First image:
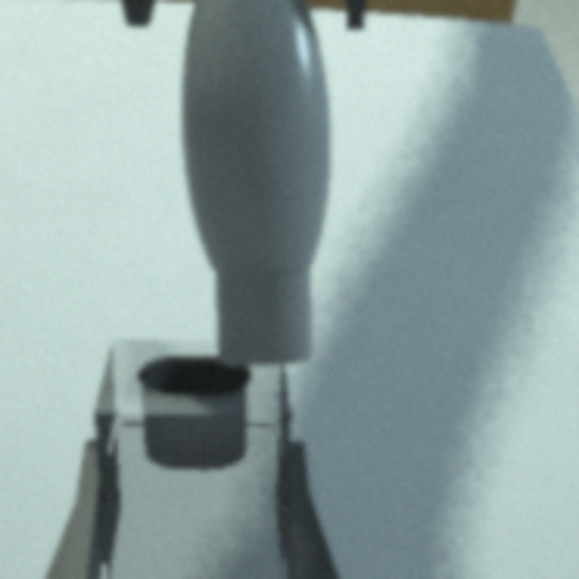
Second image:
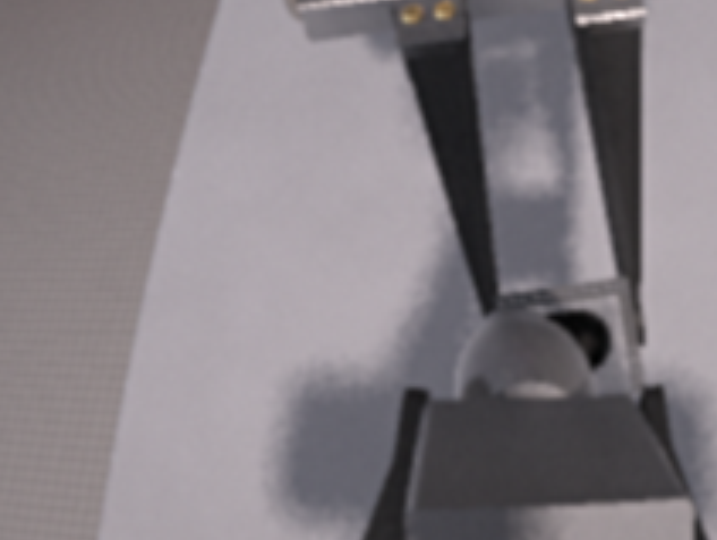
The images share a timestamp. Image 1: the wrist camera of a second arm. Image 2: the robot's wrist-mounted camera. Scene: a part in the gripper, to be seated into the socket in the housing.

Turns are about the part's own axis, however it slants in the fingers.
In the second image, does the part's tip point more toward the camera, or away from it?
Away
